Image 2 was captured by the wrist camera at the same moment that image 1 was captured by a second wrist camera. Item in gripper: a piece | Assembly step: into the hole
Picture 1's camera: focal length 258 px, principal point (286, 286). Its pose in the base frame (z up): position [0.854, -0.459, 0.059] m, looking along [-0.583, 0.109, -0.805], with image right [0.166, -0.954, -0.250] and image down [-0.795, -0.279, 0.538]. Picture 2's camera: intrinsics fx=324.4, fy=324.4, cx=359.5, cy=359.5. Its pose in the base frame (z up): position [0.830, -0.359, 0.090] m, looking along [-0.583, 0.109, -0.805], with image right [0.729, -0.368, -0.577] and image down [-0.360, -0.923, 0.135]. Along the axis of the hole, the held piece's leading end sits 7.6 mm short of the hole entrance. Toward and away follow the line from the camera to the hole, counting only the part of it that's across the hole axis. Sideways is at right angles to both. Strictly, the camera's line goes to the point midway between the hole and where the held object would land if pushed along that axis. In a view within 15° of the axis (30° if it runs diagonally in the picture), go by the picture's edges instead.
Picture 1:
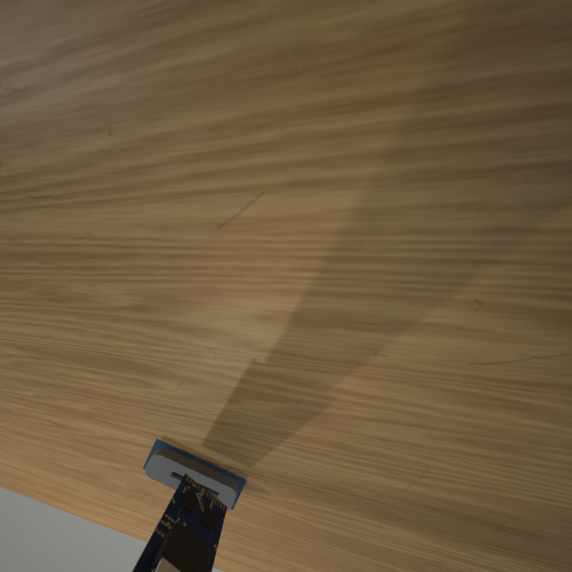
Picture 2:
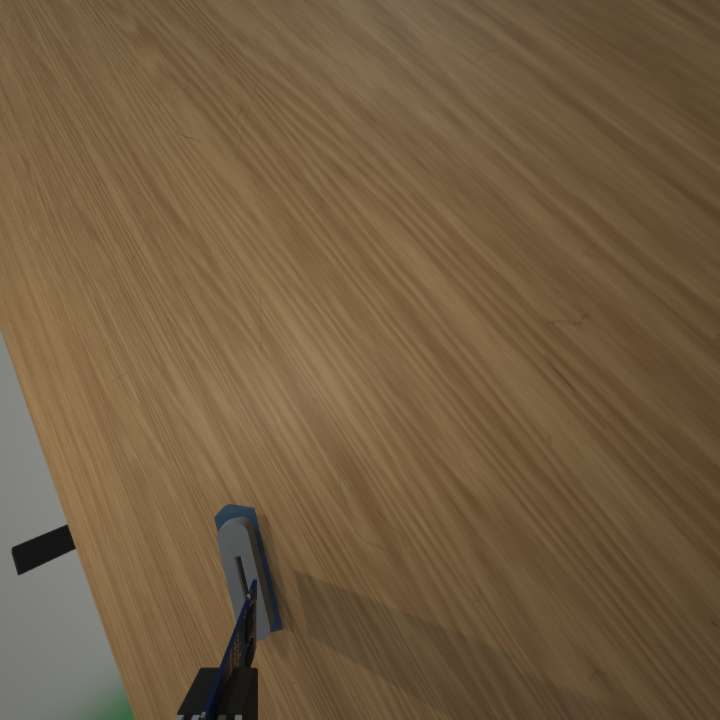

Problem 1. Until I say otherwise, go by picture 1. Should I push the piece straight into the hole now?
Not yet. Tilt the piece's back end 4° to the far side, pivoting on its leading end. Twist it 13° counterclockwise, as seen from its back end. Shift the piece 7.1 mm left and 5.3 mm to the far side. Then guide it straight in.
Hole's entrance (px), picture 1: (195, 484)
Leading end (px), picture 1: (205, 491)
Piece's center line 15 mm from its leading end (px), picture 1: (197, 512)
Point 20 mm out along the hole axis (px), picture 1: (181, 514)
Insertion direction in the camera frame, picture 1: [0.00, 0.00, 1.00]
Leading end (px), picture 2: (255, 613)
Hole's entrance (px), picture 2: (245, 589)
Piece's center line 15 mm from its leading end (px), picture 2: (245, 641)
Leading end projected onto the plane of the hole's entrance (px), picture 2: (260, 600)
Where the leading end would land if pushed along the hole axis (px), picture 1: (209, 481)
